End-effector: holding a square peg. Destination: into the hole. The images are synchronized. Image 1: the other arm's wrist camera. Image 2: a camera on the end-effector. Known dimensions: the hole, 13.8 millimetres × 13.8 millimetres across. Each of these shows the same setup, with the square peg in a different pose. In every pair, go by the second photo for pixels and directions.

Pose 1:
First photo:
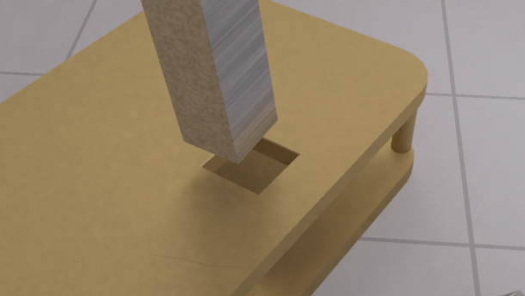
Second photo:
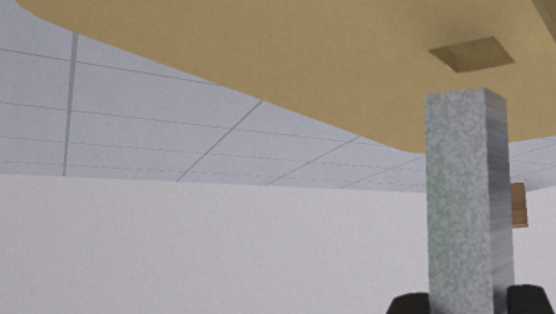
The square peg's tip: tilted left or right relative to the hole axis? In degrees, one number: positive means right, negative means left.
1

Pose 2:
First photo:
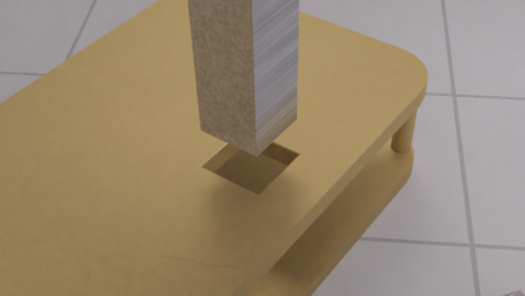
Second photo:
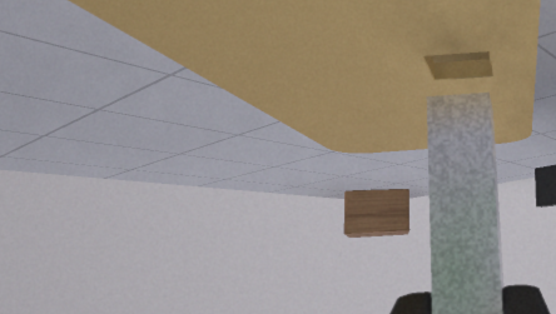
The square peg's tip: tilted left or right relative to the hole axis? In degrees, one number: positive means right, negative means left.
0

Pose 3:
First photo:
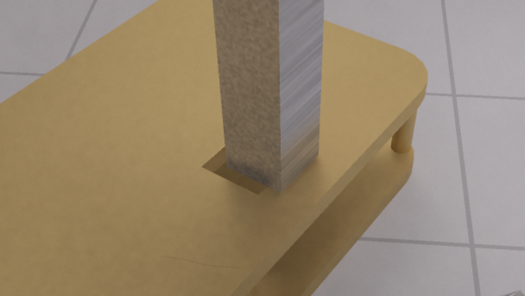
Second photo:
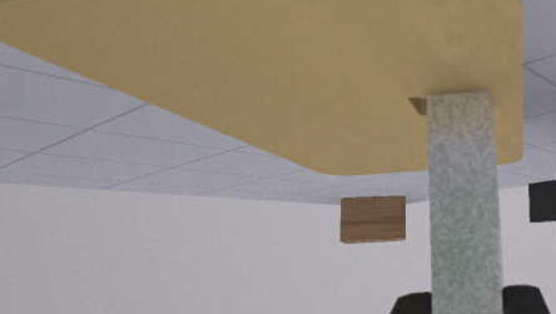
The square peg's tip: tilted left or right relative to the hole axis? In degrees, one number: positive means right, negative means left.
0

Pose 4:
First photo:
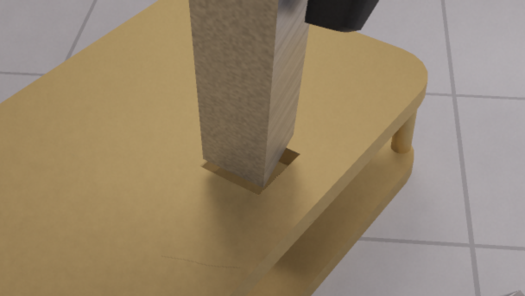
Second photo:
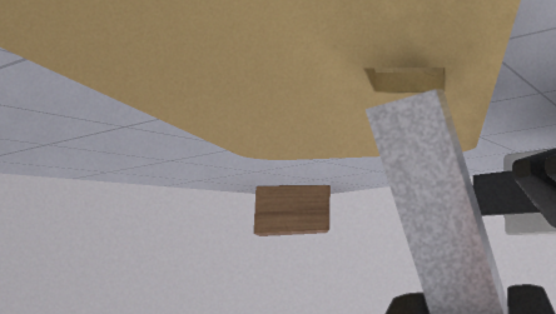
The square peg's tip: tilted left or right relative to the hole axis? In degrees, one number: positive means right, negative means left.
-16

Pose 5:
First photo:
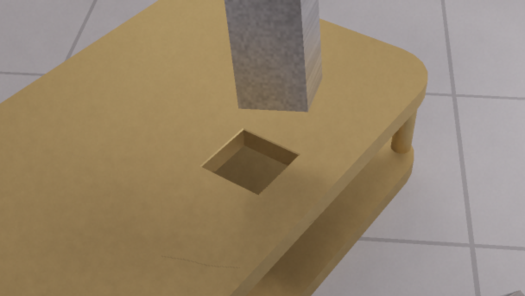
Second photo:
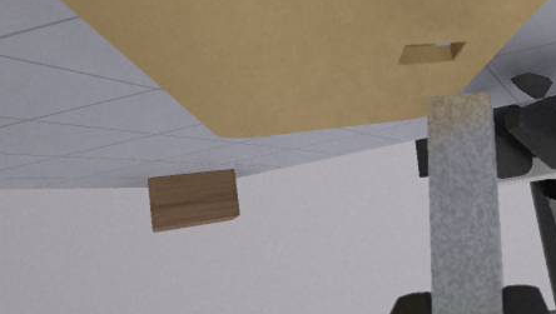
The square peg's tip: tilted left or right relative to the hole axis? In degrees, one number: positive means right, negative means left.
7

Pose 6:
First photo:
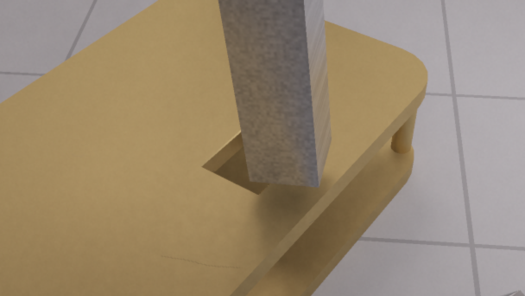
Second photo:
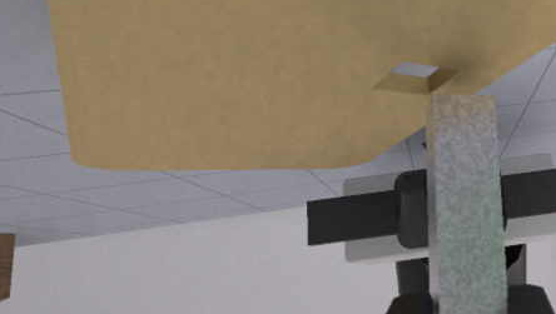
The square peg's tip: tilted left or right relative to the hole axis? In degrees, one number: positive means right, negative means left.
6
